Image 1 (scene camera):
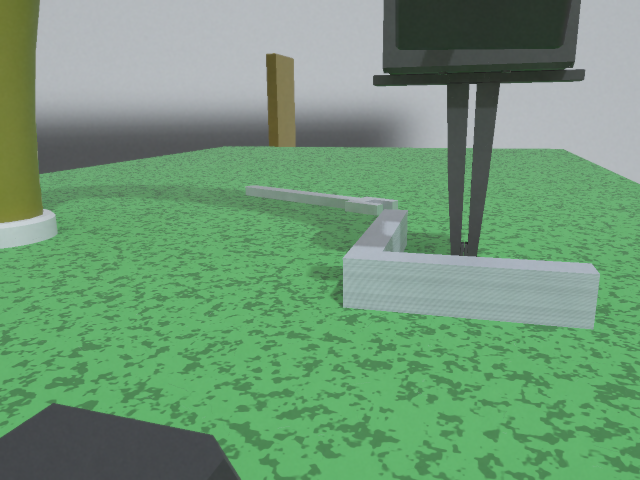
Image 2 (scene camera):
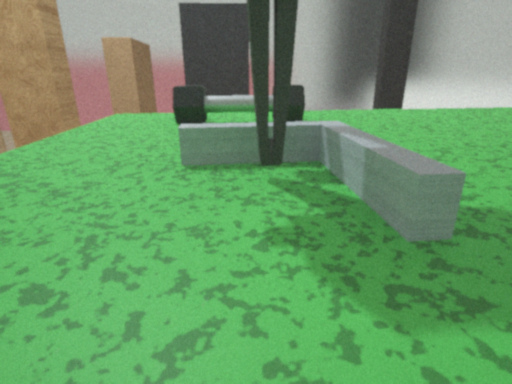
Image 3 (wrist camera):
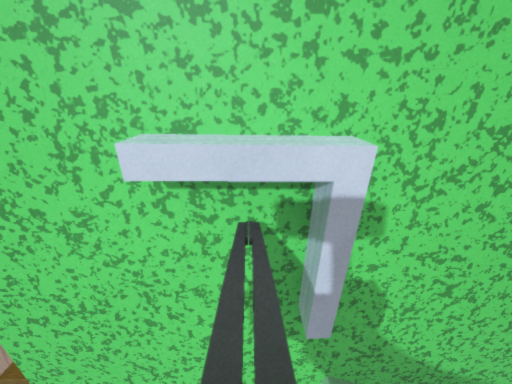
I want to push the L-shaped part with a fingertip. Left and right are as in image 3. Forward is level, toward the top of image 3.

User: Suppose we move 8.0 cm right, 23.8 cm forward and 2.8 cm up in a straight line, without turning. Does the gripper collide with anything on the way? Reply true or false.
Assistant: true
